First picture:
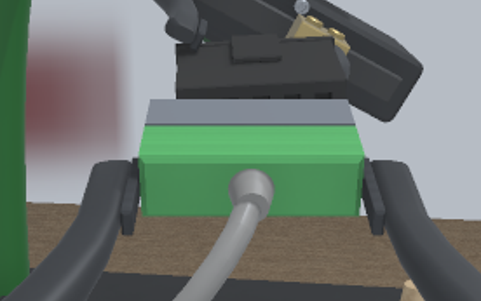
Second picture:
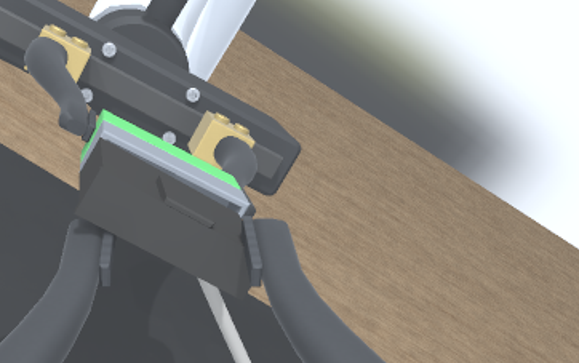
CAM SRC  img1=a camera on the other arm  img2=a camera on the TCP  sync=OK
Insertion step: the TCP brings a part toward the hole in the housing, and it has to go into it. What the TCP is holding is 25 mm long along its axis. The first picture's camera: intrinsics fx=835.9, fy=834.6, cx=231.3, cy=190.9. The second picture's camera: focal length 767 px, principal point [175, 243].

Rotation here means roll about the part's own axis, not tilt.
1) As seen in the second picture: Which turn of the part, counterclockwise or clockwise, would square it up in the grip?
counterclockwise
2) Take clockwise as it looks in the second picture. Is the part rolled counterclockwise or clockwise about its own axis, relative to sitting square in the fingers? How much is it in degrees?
clockwise, 30.7°
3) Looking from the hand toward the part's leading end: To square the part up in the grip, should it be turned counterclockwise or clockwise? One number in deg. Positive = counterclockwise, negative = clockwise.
+30.7
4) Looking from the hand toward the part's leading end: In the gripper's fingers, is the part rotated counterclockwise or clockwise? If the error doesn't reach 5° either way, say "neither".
clockwise
